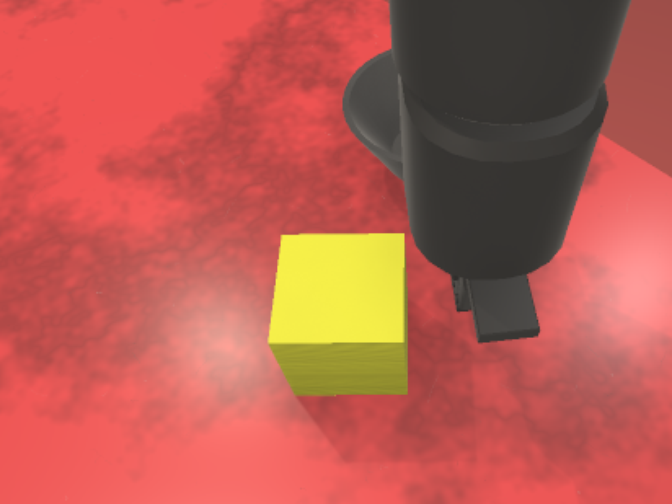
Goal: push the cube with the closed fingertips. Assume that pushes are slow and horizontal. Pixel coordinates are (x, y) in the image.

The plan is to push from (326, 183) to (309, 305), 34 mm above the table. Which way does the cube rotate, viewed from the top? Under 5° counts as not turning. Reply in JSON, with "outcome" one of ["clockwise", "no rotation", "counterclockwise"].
{"outcome": "counterclockwise"}
